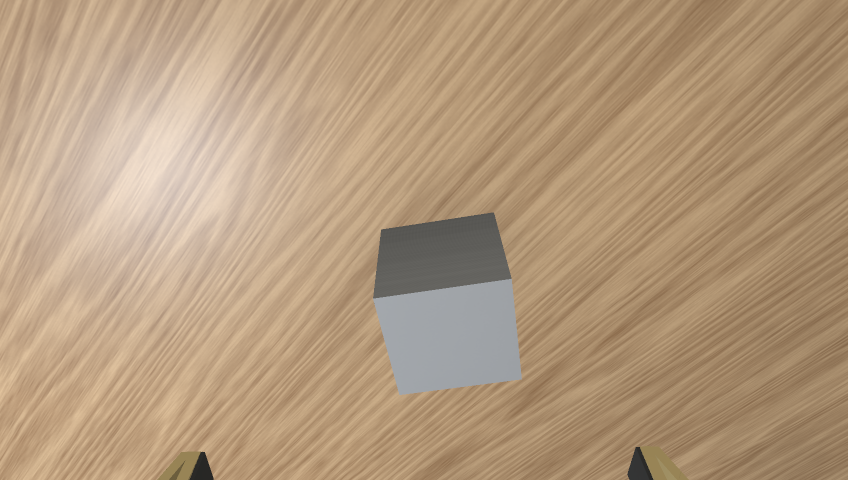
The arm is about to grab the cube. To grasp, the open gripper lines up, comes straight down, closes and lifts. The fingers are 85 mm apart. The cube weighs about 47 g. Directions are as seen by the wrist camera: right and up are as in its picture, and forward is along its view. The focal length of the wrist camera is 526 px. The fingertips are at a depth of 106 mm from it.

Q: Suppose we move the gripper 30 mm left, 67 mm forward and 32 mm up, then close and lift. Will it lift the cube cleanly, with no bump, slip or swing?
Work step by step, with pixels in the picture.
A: Open fingertips: (201, 280) and (459, 278)
Their height above the table: 8 mm
Way in: a finger hits the cube at (469, 325).
Answer: No
